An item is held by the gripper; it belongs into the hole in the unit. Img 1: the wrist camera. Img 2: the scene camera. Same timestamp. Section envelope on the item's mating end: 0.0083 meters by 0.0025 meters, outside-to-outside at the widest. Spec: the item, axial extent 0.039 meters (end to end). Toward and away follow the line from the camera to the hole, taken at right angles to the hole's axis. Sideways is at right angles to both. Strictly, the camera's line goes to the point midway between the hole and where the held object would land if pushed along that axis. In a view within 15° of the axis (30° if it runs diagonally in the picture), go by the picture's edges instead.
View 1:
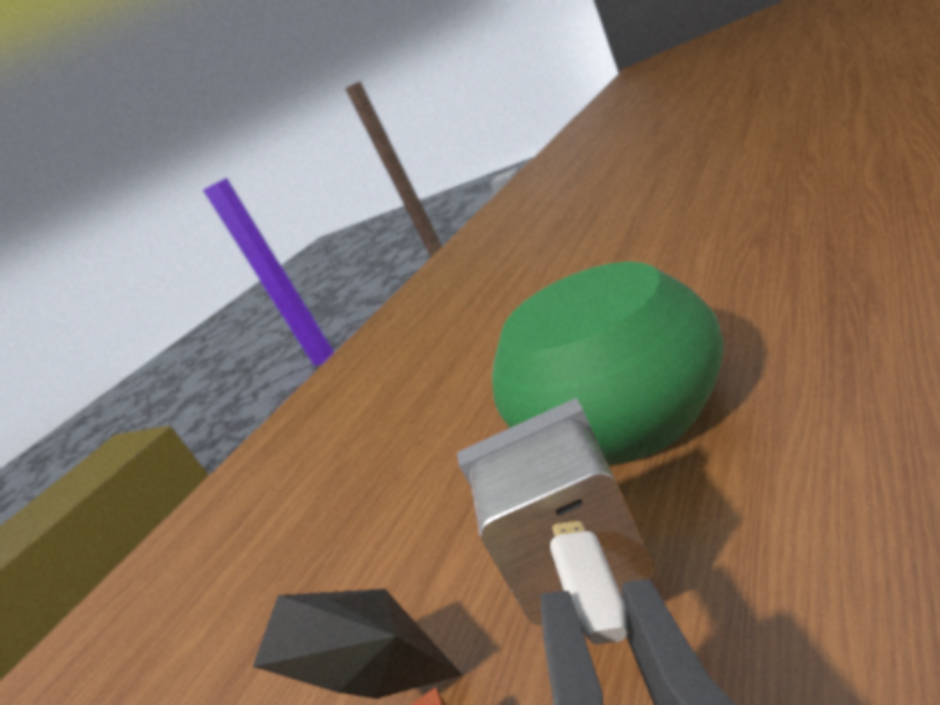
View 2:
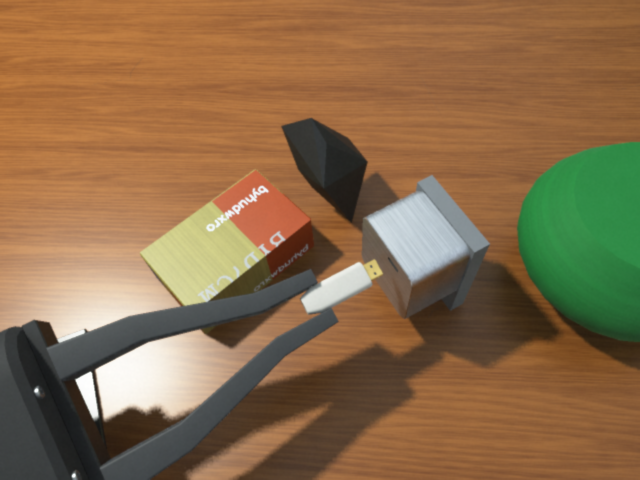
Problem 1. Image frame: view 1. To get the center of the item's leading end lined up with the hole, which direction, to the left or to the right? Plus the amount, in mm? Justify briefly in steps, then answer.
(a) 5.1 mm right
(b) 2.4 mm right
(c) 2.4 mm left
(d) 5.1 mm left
Tip at x=567, y=525, hole at x=569, y=507
Gap along the axis ≈ 6.0 mm
Pushed straight in, it lands at x=562, y=512
Its miss has a component of 8.5 px to the left
Scale that way ≈ 3.51 px/mm
Offset = 8.5 / 3.51 = 2.4 mm
So: b

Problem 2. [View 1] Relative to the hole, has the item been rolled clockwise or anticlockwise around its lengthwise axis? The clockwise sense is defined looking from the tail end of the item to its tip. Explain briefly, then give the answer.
Across its tip, its midline runs from x=552, y=527 to x=581, y=523
Matched to the hole, that would run from x=553, y=531 to x=580, y=519
So it's rolled about 20° clockwise
So: Clockwise

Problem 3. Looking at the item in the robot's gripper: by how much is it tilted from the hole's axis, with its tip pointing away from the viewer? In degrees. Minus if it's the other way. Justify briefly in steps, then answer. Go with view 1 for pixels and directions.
Tip at x=567, y=525
30 mm back along its center line: x=597, y=606
If it were straight, that would be at x=597, y=606
The difference has a component of 0.0 px toward the viewer
At about 3.2 px/mm, that's 0.0 / 3.2 = 0.0 mm
Its tail end leans asin(0.0 / 30) = 0° that way
So: 0

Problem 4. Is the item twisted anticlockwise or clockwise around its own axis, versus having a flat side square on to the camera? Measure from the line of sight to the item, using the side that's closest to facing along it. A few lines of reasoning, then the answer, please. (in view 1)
Across its tip, its midline runs from x=552, y=527 to x=581, y=523
Square to the camera, that would run from x=553, y=530 to x=581, y=520
So it's rolled about 15° clockwise
So: Clockwise

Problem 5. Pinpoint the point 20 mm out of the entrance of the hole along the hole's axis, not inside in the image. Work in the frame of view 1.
x=587, y=554

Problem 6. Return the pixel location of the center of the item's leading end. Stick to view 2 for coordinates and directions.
x=378, y=267

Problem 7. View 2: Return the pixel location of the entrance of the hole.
x=393, y=264

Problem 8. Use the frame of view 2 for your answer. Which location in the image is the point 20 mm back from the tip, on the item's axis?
x=340, y=287

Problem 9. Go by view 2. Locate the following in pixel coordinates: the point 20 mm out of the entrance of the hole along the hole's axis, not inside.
x=355, y=284

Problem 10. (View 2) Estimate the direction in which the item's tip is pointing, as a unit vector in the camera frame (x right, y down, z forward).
[0.87, -0.44, 0.20]

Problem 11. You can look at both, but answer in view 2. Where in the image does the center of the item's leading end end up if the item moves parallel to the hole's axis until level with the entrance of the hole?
x=390, y=261

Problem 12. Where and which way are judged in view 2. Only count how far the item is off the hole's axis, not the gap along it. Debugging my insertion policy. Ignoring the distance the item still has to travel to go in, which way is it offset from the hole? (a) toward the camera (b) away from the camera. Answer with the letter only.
b

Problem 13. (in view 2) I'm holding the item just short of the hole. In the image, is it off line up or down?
up
